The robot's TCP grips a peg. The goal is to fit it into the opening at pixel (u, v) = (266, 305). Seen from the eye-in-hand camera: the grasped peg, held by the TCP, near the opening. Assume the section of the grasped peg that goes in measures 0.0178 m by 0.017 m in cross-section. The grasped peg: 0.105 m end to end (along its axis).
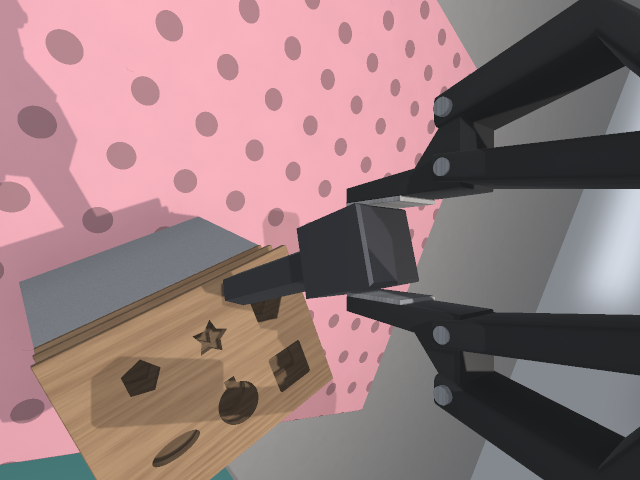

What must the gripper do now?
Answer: Tilt the peg's rear end 14.2 degrees down in the image, pivoting on its leading end. Turn it 22.7 degrees counterclockwise, as seen from its rear end. Move the peg 4.5 mm down in the image and 26.6 mm farther from the camera. Then slide it straight in.

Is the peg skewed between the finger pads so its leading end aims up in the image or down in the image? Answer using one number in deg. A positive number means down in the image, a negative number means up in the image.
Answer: 13.2
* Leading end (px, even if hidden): (236, 289)
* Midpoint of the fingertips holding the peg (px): (363, 249)
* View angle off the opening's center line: 29.7 degrees
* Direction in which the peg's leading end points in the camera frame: [-0.65, 0.23, 0.72]
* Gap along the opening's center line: 10.0 mm
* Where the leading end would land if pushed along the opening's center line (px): (228, 287)
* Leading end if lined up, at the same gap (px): (275, 307)
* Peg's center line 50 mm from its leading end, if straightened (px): (284, 300)
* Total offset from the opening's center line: 27.0 mm
